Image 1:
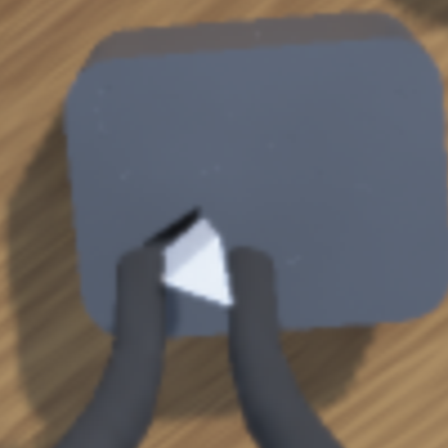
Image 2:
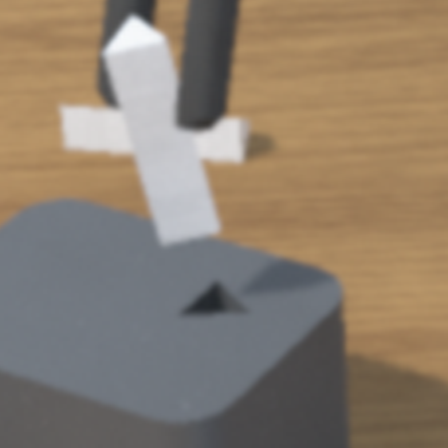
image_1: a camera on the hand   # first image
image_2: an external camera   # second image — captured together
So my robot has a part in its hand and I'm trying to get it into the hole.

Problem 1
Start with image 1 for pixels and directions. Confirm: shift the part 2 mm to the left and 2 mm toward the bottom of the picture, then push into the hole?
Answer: Not yet. Tilt the part's back end 4.0 degrees to the left and 10.3 degrees toward the bottom of the picture, pivoting on its tip. Turn it 5.5 degrees clockwise, as seen from its back end. Then make that move, and push it straight in.
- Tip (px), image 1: (191, 250)
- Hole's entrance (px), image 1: (181, 241)
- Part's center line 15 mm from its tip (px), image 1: (197, 262)
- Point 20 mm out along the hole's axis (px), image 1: (176, 283)
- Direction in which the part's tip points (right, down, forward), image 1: [-0.04, 0.01, 1.00]
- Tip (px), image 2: (190, 227)
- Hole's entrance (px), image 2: (215, 302)
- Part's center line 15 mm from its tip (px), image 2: (162, 132)
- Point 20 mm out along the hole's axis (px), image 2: (205, 167)
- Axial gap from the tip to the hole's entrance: 12 mm
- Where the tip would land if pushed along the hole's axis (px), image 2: (196, 305)
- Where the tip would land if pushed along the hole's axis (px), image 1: (193, 227)
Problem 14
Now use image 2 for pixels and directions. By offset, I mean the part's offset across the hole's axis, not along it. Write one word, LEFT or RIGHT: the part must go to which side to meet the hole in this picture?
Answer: RIGHT
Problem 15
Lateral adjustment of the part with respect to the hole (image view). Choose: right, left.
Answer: Right
